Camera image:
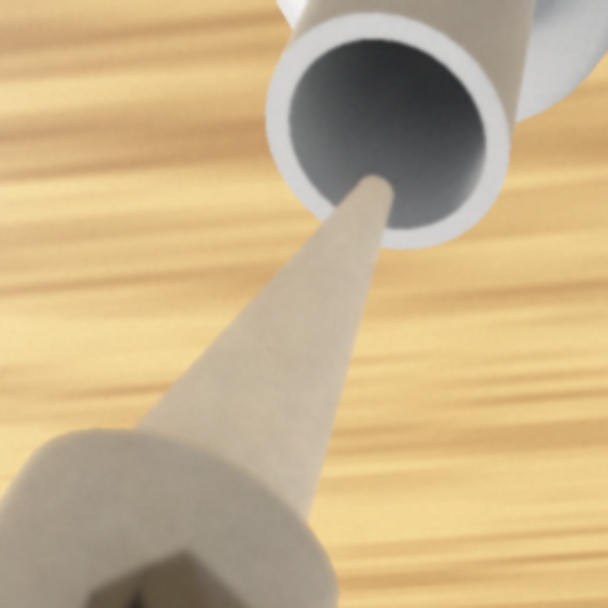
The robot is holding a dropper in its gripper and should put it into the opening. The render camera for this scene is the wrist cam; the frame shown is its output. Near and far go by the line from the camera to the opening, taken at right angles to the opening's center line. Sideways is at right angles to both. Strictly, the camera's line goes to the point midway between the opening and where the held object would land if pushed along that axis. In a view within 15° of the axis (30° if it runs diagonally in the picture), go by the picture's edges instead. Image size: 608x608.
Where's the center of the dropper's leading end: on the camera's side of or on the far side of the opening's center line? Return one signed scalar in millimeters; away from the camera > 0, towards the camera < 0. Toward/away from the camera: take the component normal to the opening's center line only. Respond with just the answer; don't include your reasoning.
-0.3
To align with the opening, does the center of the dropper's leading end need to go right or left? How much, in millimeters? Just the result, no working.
0.2 mm left
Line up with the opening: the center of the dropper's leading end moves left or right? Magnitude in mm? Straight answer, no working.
0.2 mm left
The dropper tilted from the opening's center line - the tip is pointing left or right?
Right
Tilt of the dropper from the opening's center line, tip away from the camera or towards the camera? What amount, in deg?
8° towards
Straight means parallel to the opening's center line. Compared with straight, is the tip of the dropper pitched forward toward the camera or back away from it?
The tip is pitched forward toward the camera.
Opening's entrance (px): [388, 139]
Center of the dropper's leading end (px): [376, 191]
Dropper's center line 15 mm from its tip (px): [292, 345]
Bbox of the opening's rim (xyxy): [289, 38, 486, 229]
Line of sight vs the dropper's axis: 38°
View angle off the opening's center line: 28°
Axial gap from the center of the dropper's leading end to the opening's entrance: 7.2 mm
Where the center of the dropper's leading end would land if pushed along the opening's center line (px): [393, 136]
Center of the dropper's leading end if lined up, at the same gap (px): [371, 194]
